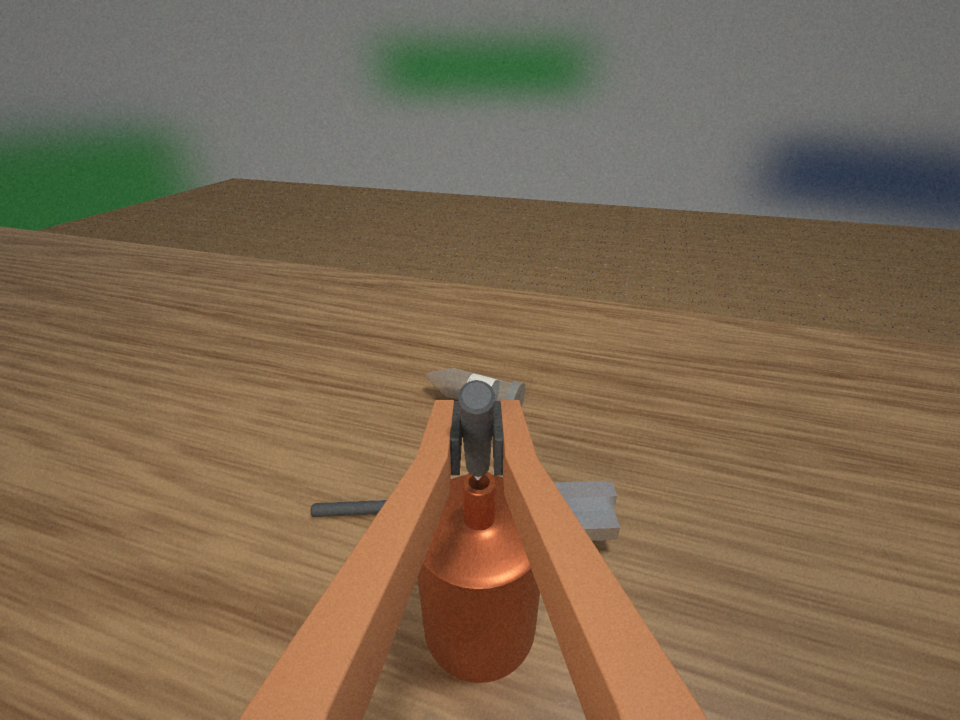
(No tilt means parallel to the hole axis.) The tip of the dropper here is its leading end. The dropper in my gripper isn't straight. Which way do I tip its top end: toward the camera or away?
Away from the camera.

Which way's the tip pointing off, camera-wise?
Away from the camera.

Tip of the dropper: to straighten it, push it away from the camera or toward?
Toward
